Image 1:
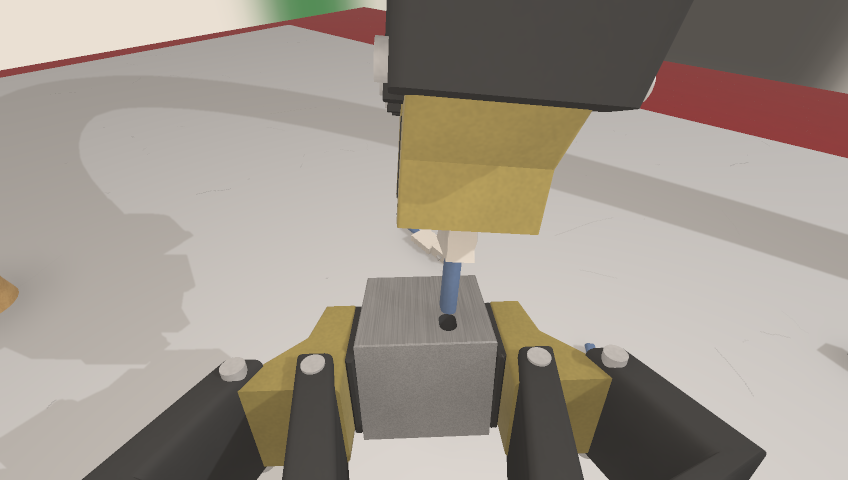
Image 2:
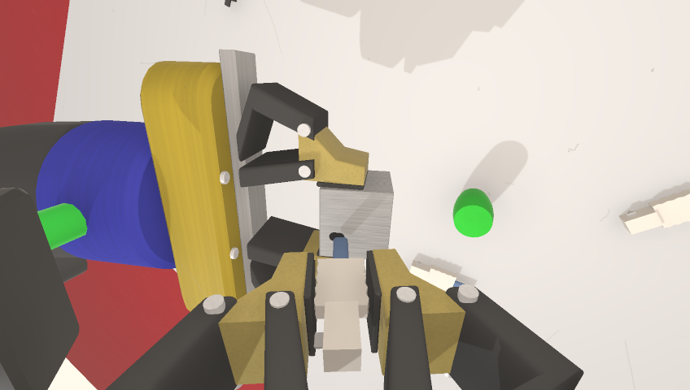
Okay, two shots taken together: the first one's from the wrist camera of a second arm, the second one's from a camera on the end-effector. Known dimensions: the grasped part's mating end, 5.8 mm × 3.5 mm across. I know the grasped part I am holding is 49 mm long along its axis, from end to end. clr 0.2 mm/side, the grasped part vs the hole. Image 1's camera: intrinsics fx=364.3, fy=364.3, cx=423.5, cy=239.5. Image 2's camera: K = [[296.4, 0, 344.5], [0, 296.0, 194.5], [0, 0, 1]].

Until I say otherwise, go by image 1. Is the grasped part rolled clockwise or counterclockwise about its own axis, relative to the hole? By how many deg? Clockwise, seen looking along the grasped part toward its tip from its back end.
Counterclockwise, 2 degrees
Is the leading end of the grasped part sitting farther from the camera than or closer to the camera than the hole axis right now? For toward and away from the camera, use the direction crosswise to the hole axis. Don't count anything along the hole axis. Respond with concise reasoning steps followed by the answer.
Image 1: tip at (447, 308), hole at (447, 322)
Image 2: tip at (340, 240), hole at (336, 236)
Let g be the gap along the axis, d the offset away from image 1's camera, and s the offset to the right in image 1
s ≈ -0.1 mm
In image 1 it looks 3.1 mm out along the axis: 0.8 g + 0.6 d = 3.1
In image 2 it looks 1.7 mm across the axis (right is positive): 1.0 d + 0.06 s = 1.7
Solving: g = 2.6 mm, d = 1.7 mm
Final answer: Farther
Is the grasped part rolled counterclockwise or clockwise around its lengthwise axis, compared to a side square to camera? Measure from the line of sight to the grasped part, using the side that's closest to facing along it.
Counterclockwise
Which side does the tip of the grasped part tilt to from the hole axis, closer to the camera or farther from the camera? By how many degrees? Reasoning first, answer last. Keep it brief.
Tip at (447, 308)
10 mm back along its center line: (451, 266)
If it were straight, that would be at (448, 269)
The difference has a component of 2.6 px farther from the camera
At about 2.24 px/mm, that's 2.6 / 2.24 = 1.2 mm
Its back end leans asin(1.2 / 10) = 7° that way, so its tip points closer to the camera
Final answer: Closer, 7 degrees
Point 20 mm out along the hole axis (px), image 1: (449, 240)
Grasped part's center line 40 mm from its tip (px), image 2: (341, 327)
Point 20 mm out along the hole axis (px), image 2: (330, 266)
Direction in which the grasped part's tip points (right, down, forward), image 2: [-0.02, -0.46, 0.89]
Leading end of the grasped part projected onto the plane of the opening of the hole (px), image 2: (341, 237)
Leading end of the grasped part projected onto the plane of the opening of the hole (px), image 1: (447, 317)
